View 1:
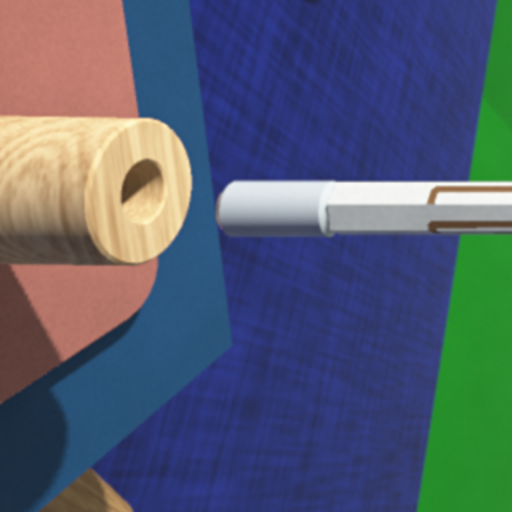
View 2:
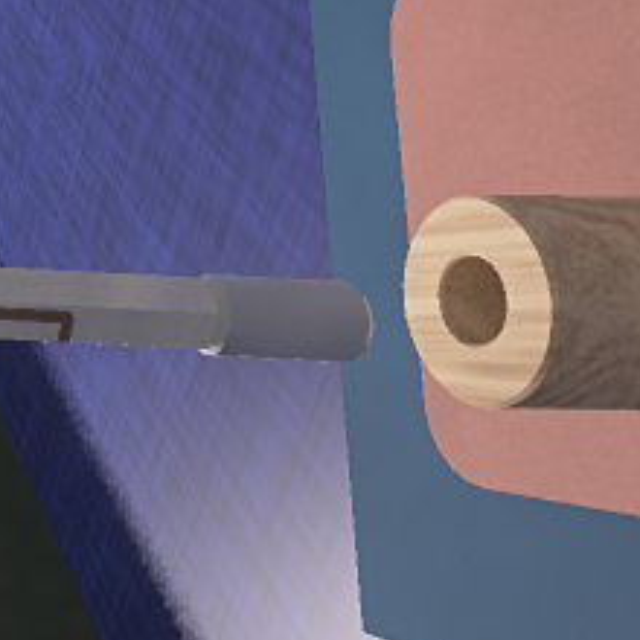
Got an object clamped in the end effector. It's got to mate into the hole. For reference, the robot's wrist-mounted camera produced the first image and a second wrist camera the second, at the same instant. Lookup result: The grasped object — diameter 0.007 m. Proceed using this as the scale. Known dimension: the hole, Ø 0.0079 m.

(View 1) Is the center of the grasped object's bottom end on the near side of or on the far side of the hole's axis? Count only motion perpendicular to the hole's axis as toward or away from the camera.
near side
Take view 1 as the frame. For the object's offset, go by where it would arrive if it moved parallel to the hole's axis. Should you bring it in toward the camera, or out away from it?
Out away from it
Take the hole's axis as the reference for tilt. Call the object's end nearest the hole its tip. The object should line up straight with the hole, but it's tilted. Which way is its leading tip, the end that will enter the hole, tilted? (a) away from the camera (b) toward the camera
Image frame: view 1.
b
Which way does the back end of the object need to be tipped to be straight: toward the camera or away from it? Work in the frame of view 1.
The back end needs to be tipped toward the camera.
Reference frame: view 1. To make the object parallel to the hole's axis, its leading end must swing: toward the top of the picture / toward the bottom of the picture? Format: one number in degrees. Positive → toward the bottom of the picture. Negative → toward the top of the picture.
-0.9
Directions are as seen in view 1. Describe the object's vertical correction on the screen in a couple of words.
Move it up
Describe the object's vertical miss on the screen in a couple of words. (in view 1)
Too far down
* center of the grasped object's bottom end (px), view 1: (227, 209)
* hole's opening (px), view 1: (145, 191)
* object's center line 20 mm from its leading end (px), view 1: (388, 208)
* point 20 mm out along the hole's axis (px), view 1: (302, 193)
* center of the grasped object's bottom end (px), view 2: (355, 322)
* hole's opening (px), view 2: (471, 300)
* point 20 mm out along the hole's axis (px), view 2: (248, 296)
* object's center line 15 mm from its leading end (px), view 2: (184, 313)
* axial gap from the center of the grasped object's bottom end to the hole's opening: 11.5 mm
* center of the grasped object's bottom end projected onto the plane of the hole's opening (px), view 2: (485, 324)
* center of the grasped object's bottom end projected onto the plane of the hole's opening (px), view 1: (134, 207)
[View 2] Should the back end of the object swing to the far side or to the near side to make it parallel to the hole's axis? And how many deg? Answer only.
0.2° to the near side
